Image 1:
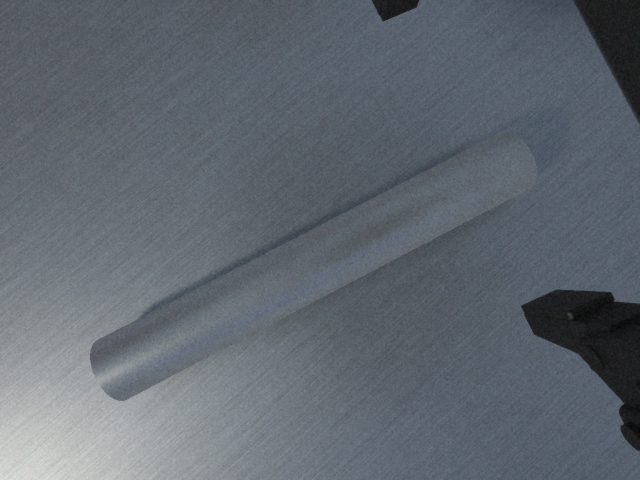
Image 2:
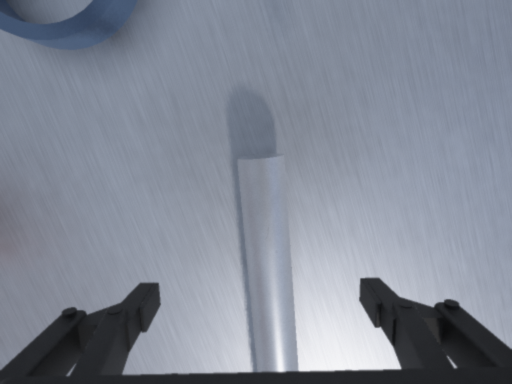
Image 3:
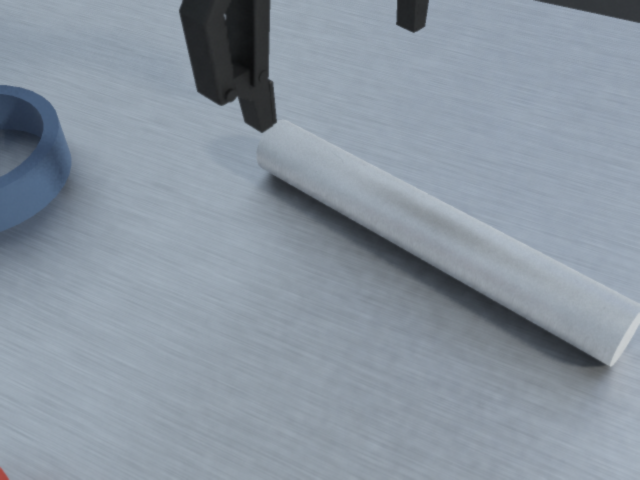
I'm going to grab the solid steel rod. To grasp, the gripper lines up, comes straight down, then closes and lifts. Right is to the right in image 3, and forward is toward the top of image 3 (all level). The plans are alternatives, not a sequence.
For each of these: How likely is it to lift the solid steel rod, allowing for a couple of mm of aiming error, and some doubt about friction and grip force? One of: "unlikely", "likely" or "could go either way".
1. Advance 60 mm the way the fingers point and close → unlikely
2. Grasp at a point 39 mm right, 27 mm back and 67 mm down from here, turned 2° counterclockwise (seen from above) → could go either way
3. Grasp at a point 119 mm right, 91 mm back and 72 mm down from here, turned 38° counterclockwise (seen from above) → unlikely
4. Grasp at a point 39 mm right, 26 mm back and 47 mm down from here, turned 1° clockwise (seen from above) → unlikely
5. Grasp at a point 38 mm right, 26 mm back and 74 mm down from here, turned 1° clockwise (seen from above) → likely
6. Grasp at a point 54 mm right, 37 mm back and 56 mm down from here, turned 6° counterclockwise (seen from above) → unlikely
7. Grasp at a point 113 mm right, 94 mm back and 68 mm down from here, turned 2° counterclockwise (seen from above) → unlikely
